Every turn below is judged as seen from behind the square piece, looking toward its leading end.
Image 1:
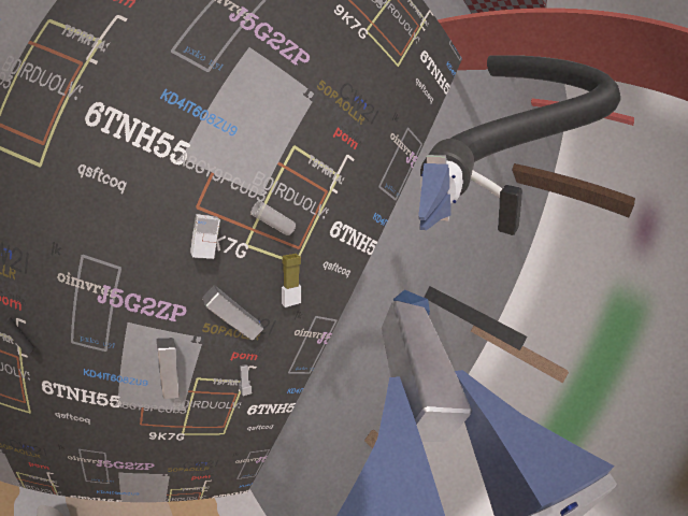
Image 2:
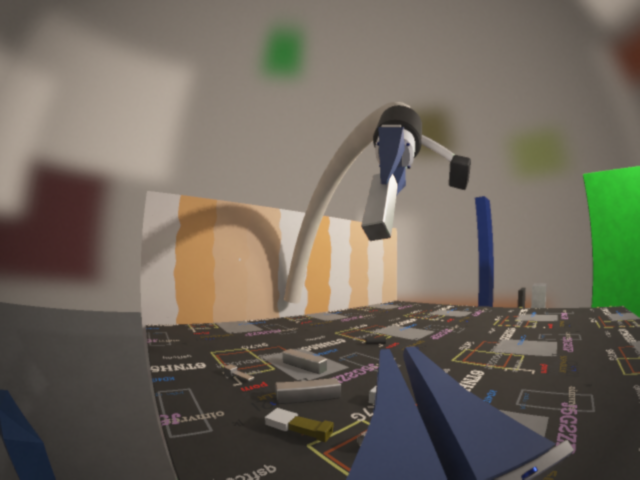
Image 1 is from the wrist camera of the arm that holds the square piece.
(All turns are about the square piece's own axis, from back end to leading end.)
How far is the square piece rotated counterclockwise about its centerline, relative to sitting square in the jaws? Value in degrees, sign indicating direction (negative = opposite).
-17
